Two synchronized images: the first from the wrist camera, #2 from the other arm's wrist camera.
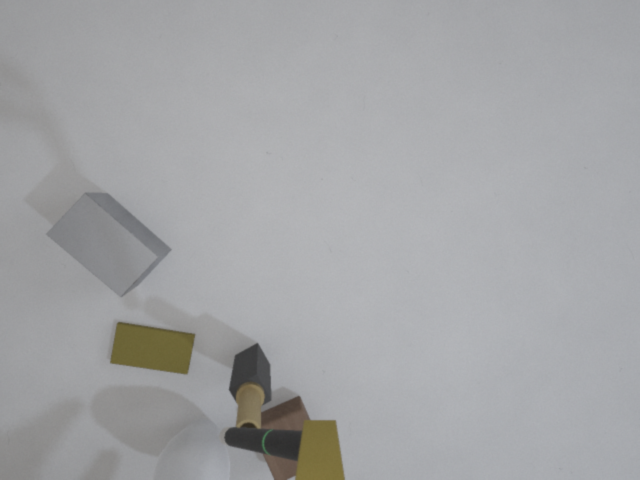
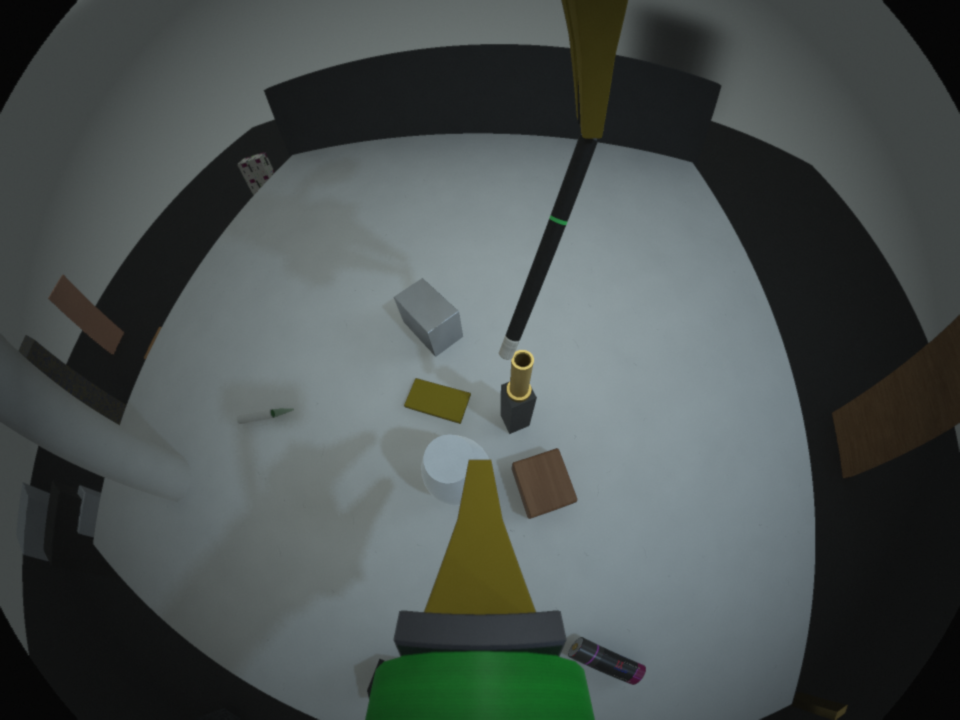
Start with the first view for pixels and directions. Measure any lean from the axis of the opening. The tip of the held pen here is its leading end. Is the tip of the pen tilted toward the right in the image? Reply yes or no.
no

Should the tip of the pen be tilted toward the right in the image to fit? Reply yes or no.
yes

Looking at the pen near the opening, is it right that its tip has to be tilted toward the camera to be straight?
Yes

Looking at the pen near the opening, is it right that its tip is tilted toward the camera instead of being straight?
No

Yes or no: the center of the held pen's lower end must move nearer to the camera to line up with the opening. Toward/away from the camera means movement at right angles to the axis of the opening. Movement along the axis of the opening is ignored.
yes

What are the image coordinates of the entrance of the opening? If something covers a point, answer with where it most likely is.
[247, 431]

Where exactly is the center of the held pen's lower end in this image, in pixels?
[227, 436]

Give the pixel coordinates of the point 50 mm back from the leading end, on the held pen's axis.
[250, 439]

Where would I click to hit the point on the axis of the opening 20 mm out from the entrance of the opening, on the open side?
[246, 451]

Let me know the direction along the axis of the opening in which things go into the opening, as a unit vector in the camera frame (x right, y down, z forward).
[-0.12, -0.09, 0.99]

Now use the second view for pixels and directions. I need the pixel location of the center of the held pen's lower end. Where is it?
[505, 356]

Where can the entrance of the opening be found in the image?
[522, 359]

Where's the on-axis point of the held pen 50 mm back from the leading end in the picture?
[533, 284]

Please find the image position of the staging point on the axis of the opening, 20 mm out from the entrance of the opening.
[524, 342]

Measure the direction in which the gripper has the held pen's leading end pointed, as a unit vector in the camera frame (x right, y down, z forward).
[-0.27, 0.77, 0.58]

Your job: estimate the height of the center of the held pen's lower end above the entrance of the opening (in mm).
3.0 mm

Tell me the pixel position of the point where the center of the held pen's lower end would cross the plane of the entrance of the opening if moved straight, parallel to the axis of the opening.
[505, 358]

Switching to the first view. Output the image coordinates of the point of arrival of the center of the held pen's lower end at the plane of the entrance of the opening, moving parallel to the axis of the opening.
[227, 433]
